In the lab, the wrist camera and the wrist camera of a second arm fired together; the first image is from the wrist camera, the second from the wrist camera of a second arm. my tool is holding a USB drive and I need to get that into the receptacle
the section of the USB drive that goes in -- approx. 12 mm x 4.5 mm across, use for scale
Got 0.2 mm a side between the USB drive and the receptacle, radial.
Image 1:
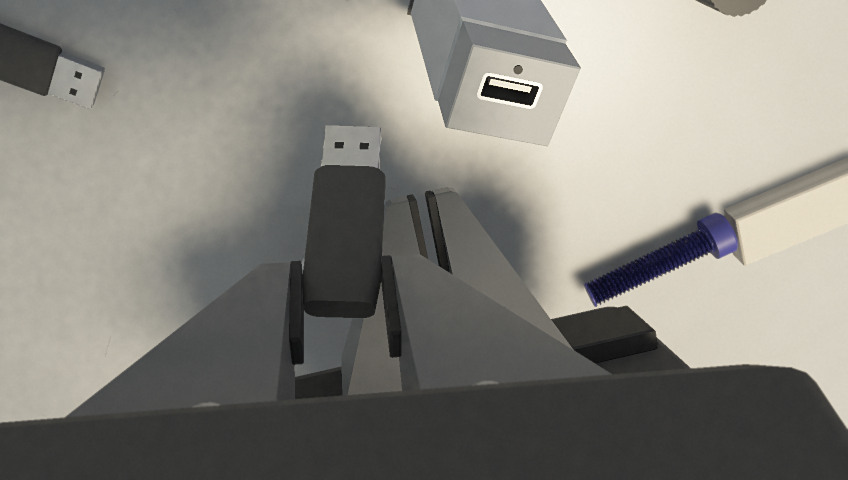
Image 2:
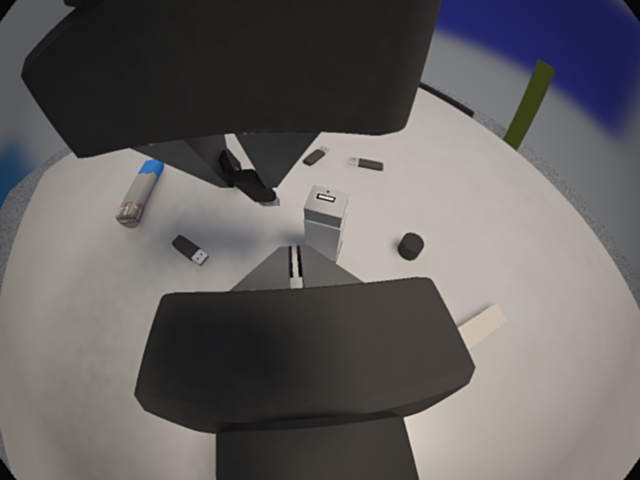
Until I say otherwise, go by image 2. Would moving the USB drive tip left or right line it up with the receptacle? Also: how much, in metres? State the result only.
Right, 0.035 m
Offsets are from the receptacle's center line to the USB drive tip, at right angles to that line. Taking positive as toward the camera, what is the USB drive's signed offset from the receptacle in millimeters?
+1 mm
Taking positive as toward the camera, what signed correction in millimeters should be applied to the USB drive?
-1 mm
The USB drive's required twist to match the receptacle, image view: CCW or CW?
CW
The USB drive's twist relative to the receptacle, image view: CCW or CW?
CCW
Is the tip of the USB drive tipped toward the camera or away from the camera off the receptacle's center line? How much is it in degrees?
Away, 17.3 degrees
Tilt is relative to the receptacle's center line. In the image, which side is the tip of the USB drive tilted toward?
Right
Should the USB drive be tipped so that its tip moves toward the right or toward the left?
Its tip should move toward the left.
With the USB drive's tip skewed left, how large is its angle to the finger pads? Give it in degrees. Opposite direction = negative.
-6.7
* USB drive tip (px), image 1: (353, 132)
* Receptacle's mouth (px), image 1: (509, 91)
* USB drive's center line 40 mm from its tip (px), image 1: (340, 292)
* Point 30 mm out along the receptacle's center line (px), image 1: (542, 164)
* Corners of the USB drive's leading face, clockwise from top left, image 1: (325, 124), (381, 126), (381, 140), (326, 138)
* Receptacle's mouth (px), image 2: (325, 198)
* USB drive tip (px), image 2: (271, 203)
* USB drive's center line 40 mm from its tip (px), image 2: (245, 178)
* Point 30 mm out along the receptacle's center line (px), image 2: (327, 164)
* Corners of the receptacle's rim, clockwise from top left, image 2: (317, 192), (336, 197), (334, 203), (315, 198)
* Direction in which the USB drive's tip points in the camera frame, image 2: [0.12, 0.16, 0.98]
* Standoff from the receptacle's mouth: 0.002 m
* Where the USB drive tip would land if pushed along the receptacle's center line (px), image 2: (271, 205)
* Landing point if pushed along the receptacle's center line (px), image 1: (353, 126)
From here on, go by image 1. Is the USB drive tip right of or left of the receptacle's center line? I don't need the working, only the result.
Left
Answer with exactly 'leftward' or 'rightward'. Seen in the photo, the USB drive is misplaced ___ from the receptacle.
leftward
